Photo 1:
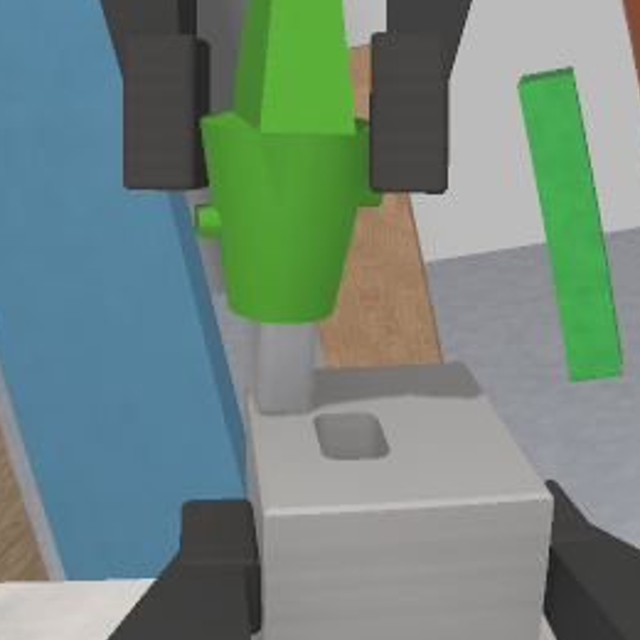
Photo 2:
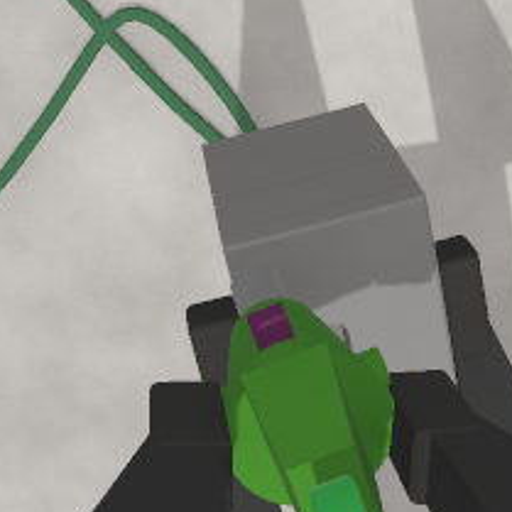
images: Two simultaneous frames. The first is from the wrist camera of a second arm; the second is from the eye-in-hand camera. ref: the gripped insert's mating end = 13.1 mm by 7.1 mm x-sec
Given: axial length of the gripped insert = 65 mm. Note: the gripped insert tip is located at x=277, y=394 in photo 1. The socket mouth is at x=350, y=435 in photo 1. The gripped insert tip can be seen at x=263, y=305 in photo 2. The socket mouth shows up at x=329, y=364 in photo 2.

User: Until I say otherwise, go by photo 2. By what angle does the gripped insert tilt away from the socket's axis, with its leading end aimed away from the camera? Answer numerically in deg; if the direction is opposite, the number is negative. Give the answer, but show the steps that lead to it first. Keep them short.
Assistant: If it were straight, the gripped insert would be seen about 29° from end-on
It's seen about 28° from end-on
Its back end leans 29 - 28 = 1° toward the camera, so its leading end points away from the camera
Answer: 1
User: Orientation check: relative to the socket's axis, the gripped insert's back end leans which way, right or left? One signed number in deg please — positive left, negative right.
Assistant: -3
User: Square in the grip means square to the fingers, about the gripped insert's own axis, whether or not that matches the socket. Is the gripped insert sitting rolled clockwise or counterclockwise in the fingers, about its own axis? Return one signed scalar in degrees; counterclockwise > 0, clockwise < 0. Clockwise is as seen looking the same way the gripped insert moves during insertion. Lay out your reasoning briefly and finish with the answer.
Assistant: Across its leading end, its midline runs from x=241, y=313 to x=284, y=297
Square in the fingers, that would run from x=240, y=307 to x=285, y=304
So it's rolled about 20° counterclockwise
Answer: 20
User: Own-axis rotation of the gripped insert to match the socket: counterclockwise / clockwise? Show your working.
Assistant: Across its leading end, its midline runs from x=241, y=313 to x=284, y=297
Matched to the socket, that would run from x=241, y=311 to x=284, y=299
So it's rolled about 6° counterclockwise
Answer: clockwise
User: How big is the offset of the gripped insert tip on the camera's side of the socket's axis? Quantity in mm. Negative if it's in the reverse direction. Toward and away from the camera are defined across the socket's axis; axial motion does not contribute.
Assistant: 13.5
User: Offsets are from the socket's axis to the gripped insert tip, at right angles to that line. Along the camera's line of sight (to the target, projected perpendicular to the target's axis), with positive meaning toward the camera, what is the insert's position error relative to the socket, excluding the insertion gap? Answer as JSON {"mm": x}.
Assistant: {"mm": 13.5}
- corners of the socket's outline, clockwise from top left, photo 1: x=311, y=414, x=374, y=411, x=393, y=457, x=323, y=461
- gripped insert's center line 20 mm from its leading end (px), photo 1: x=283, y=242
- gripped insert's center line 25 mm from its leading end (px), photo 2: x=295, y=390
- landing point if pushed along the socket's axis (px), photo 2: x=262, y=304
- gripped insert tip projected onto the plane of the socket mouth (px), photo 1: x=277, y=397
